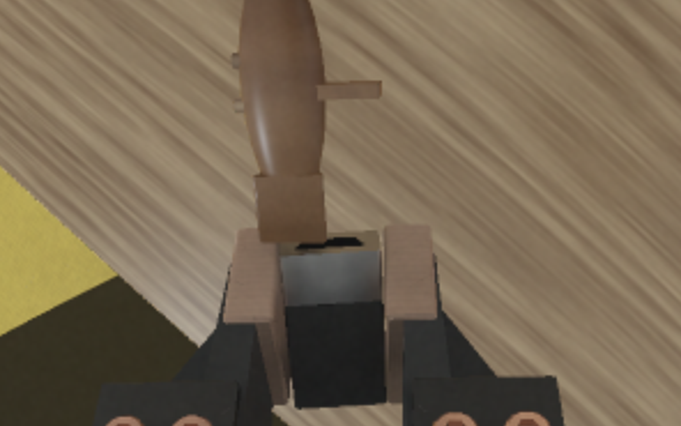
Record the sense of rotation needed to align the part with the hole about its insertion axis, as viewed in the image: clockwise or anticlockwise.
anticlockwise

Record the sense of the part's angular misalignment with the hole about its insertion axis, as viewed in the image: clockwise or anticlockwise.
clockwise

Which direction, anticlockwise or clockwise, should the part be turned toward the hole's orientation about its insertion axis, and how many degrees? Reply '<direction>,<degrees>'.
anticlockwise,10

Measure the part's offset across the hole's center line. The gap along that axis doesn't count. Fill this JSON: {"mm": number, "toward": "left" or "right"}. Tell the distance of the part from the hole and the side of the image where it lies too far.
{"mm": 4.6, "toward": "left"}

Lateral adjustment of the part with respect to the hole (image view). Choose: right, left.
Right
